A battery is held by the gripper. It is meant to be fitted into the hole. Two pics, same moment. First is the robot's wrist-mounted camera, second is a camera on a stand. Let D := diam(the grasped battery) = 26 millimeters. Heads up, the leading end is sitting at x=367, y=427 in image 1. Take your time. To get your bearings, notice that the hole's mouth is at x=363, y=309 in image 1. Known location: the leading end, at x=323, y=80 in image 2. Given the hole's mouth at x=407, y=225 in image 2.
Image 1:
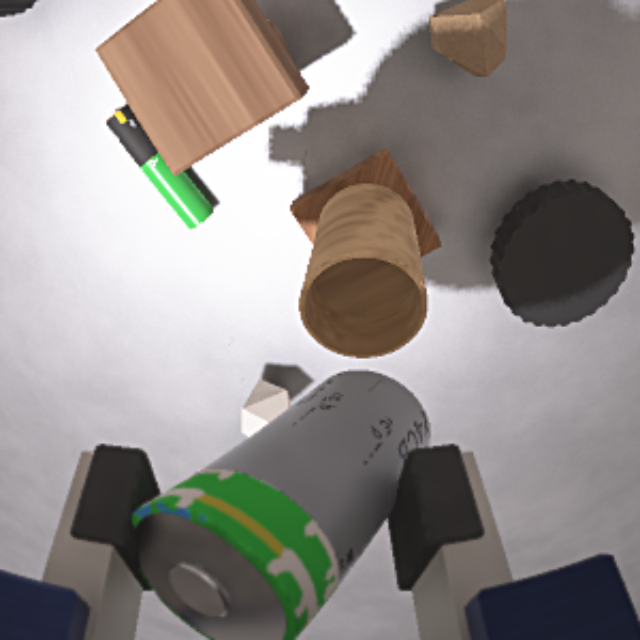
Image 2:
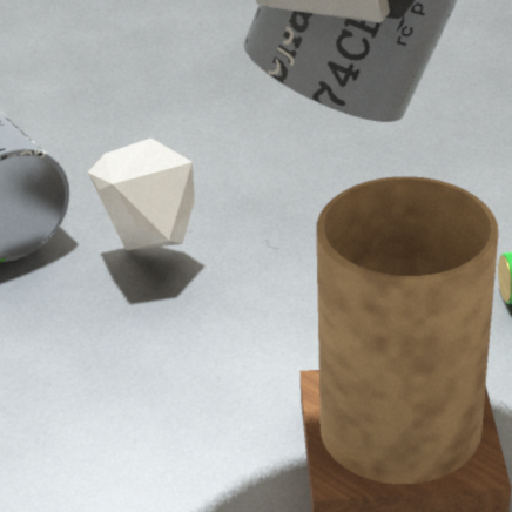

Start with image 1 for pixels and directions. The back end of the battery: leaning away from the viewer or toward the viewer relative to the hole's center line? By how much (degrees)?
Toward, 17 deg

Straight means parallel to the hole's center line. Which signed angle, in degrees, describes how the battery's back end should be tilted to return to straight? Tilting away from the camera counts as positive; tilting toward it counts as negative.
+17°

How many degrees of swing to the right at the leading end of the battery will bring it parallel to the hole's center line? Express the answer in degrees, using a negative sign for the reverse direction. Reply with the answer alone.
-21

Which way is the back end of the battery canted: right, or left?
It's canted left.

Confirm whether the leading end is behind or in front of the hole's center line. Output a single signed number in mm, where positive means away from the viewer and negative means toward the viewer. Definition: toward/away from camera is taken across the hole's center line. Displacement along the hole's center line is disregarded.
13

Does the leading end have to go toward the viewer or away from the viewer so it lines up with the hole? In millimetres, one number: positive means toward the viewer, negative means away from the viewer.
13

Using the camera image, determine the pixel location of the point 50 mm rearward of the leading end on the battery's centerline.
x=202, y=586

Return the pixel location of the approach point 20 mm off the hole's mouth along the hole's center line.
x=359, y=367

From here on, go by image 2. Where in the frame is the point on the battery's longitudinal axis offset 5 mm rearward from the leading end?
x=337, y=49

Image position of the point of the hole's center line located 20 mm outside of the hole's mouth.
x=410, y=114

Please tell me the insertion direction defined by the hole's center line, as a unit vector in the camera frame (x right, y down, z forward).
[0.00, 0.73, 0.68]

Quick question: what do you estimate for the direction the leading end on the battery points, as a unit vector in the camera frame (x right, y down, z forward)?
[-0.40, 0.80, 0.45]

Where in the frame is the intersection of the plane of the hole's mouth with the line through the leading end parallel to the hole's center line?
x=325, y=211

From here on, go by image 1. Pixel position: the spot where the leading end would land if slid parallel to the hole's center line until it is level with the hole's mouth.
x=370, y=355

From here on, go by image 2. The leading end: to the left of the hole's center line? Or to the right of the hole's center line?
Left
